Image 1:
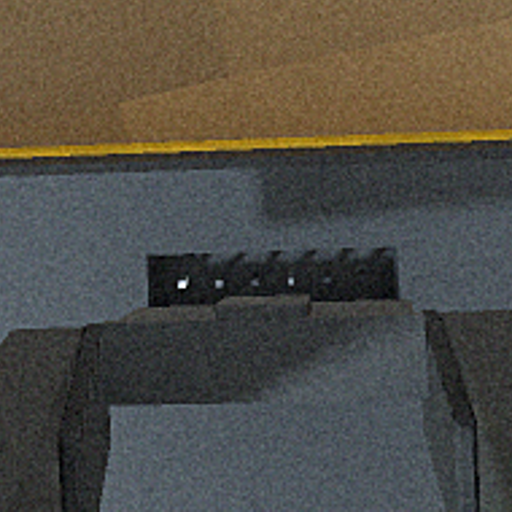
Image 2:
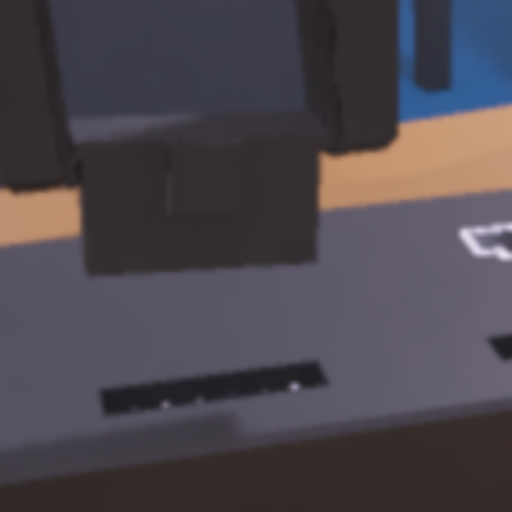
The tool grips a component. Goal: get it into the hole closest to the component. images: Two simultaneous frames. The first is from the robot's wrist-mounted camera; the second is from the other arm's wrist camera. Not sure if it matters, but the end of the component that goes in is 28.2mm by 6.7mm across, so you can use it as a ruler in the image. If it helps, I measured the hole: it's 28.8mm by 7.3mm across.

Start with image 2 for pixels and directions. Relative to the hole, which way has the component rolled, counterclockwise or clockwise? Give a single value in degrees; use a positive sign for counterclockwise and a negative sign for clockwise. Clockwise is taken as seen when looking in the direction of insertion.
0
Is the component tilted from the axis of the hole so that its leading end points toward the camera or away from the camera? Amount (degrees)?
away, 3°
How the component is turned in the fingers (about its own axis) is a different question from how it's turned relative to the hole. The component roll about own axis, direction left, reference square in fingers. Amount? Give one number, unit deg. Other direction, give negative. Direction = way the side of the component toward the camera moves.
0
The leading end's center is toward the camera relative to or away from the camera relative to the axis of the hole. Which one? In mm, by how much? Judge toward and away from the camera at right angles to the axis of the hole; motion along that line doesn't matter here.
away, 2.9 mm
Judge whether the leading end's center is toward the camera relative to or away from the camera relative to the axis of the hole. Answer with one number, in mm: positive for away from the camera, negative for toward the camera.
2.9
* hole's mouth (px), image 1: (273, 284)
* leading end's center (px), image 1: (275, 337)
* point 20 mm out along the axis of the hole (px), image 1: (273, 313)
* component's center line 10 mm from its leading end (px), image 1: (268, 350)
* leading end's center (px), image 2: (200, 258)
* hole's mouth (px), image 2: (214, 387)
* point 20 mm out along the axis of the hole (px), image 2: (202, 242)
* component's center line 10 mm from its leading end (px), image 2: (199, 184)
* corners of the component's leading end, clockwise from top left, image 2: (81, 253), (305, 240), (317, 264), (87, 278)
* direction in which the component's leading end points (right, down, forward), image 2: [-0.08, 0.82, 0.56]
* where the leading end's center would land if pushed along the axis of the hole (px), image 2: (210, 377)
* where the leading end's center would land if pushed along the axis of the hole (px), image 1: (274, 310)
